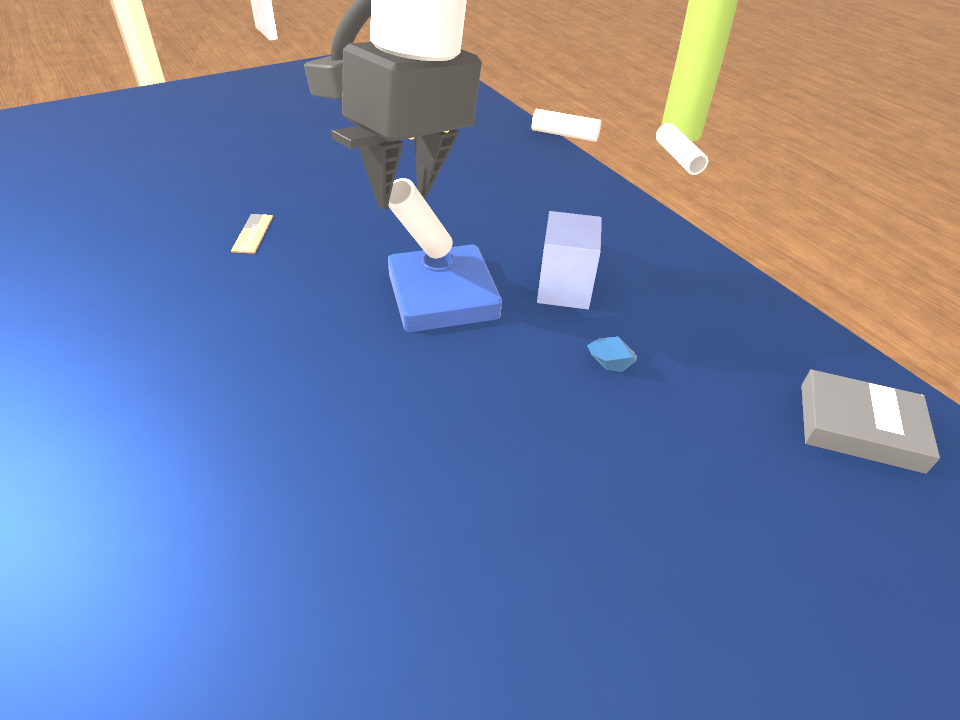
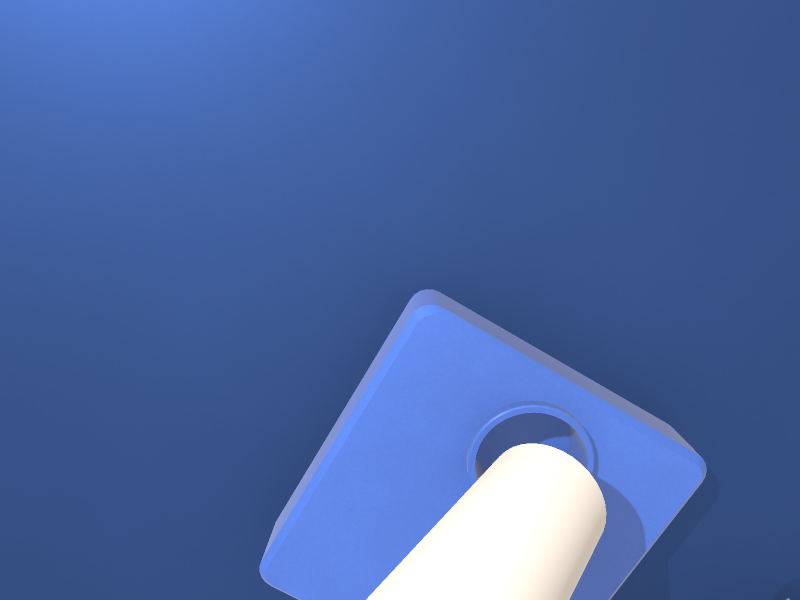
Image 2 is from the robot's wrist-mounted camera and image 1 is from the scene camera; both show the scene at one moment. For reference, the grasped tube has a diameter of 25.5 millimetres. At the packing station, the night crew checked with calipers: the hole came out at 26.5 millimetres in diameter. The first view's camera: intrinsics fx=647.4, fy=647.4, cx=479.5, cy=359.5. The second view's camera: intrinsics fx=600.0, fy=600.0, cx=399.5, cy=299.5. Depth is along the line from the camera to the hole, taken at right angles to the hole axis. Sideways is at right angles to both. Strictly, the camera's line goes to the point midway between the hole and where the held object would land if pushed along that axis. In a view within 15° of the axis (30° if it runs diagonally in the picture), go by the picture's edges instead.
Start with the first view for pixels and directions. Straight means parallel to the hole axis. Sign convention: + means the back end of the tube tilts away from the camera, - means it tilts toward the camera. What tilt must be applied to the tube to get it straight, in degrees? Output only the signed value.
+24

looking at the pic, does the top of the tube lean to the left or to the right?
left

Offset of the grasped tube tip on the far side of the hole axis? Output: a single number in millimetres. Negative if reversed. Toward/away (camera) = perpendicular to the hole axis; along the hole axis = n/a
0

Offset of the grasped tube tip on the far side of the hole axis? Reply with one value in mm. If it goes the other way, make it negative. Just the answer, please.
0

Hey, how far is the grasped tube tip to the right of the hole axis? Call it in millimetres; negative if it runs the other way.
0
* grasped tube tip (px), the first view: [438, 245]
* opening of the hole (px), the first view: [438, 259]
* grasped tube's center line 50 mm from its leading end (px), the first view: [415, 214]
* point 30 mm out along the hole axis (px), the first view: [438, 229]
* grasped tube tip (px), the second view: [544, 499]
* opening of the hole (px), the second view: [531, 464]
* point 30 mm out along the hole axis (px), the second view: [562, 544]
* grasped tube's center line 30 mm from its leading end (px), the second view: [484, 586]
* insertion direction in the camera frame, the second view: [0.02, -0.23, 0.97]
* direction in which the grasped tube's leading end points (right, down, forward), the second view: [0.54, -0.22, 0.81]
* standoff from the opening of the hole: 15 mm
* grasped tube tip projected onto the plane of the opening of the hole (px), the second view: [531, 465]
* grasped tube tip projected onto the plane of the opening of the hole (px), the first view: [438, 259]

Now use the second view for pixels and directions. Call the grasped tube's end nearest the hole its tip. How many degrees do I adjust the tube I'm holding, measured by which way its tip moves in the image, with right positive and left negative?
-30°
